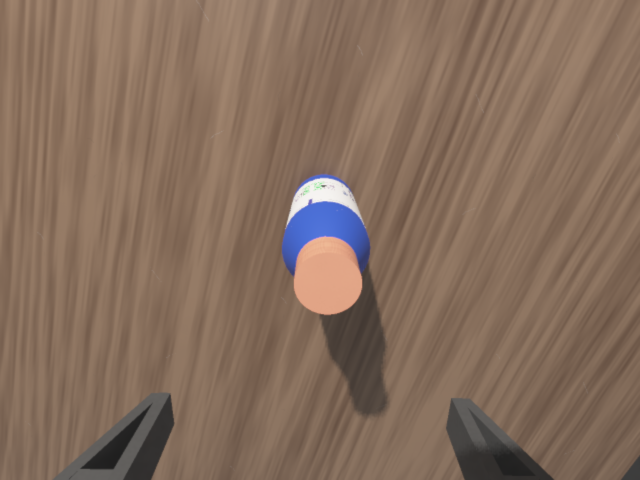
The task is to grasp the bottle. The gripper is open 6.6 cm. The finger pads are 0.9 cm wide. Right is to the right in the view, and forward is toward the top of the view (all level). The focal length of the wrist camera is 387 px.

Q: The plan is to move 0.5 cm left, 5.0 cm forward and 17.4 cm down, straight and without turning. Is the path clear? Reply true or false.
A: true
